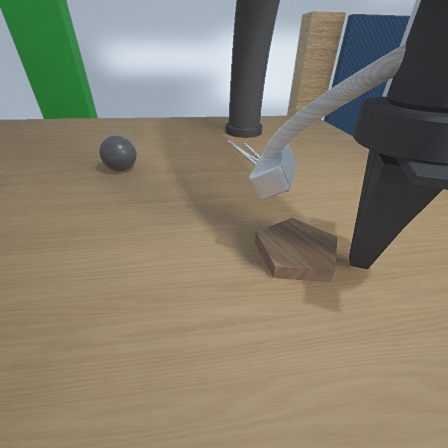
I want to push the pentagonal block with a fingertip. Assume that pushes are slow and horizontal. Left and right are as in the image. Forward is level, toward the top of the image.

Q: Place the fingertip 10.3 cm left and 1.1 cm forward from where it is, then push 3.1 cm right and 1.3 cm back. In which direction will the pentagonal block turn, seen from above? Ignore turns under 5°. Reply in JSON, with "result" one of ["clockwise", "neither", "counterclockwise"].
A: {"result": "counterclockwise"}
